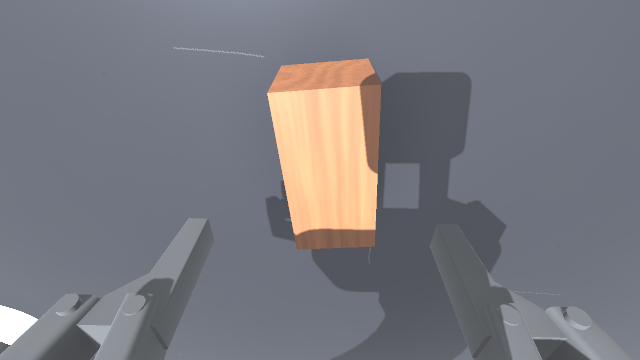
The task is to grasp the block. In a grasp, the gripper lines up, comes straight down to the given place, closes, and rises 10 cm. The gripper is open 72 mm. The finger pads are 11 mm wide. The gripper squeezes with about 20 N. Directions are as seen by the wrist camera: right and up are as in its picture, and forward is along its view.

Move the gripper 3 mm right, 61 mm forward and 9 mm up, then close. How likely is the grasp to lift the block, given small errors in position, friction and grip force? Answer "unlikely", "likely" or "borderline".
likely
